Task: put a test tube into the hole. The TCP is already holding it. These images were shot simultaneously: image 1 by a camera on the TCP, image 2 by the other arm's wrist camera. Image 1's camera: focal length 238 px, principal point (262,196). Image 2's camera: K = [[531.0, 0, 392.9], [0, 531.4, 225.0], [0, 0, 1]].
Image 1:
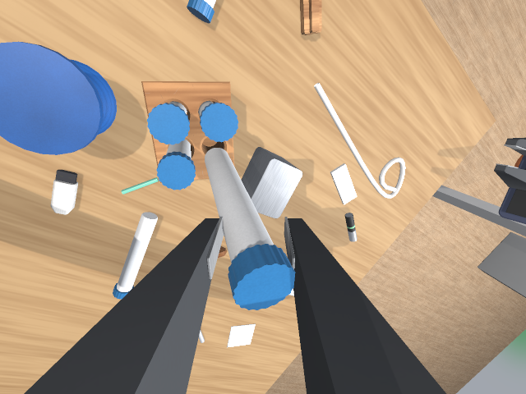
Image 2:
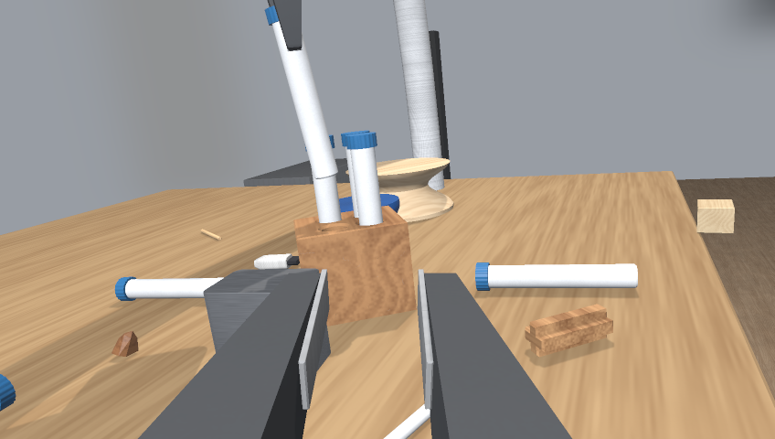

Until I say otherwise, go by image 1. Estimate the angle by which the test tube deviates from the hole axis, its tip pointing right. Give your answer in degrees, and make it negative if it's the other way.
-1.5

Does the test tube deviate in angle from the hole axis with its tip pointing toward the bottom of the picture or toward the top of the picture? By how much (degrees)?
up, 7.1°

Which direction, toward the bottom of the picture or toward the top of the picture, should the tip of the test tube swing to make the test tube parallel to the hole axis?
down

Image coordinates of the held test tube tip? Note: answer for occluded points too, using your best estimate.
(216,158)

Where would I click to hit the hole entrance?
(213,147)

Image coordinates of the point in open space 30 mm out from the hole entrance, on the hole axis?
(217,157)

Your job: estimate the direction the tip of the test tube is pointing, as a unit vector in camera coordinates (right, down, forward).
[-0.30, -0.50, 0.81]

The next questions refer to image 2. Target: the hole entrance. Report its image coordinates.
(333,227)

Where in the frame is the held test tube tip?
(326,175)

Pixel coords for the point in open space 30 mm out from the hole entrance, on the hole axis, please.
(327,180)

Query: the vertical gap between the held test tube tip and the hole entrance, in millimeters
32.8 mm

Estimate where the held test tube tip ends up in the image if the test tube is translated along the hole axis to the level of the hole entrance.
(333,226)

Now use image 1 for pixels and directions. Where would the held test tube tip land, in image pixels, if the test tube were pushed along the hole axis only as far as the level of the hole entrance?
(212,147)

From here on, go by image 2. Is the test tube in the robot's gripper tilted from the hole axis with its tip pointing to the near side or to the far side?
far side

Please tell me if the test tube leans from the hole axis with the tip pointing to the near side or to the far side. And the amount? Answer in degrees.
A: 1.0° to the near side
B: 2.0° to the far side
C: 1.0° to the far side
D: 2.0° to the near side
B
